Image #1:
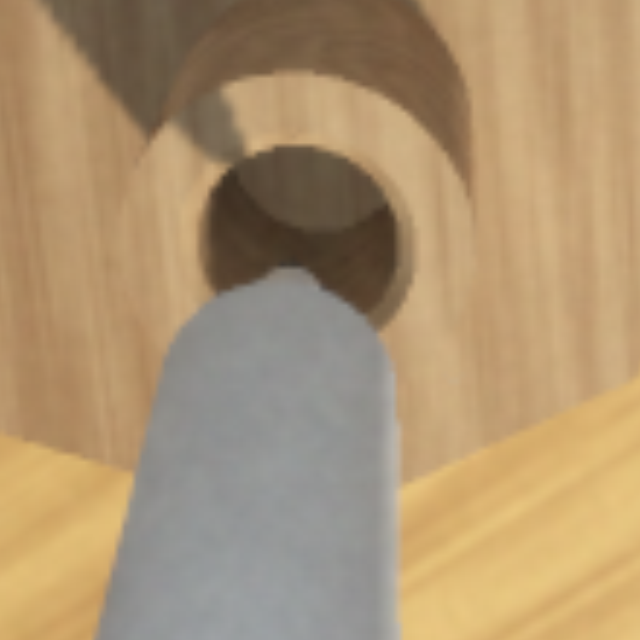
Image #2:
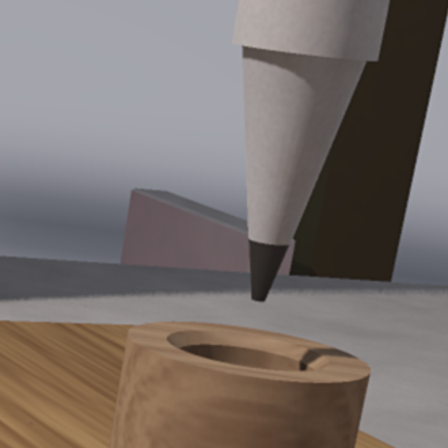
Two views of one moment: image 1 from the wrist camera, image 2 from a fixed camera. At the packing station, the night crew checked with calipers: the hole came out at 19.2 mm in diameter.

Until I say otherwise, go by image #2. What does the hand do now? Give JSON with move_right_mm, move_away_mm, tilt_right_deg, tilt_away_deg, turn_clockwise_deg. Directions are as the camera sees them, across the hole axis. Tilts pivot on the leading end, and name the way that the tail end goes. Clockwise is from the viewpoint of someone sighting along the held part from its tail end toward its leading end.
{"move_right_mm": -0.2, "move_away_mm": 0.0, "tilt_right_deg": 0, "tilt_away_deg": 2, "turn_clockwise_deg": 0}
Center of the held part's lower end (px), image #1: [292, 269]
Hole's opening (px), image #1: [297, 248]
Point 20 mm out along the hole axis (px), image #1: [283, 316]
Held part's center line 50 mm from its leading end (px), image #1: [269, 476]
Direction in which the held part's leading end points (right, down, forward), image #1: [-0.06, -0.38, 0.92]
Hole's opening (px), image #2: [247, 349]
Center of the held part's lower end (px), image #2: [258, 300]
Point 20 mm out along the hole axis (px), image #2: [274, 204]
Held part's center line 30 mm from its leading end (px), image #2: [299, 74]
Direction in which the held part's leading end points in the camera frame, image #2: [-0.11, 0.93, 0.34]
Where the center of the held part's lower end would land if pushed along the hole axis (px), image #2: [249, 350]
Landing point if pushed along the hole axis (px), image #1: [297, 246]

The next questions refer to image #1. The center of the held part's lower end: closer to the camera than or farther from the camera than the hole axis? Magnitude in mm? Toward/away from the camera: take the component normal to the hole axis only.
0 mm
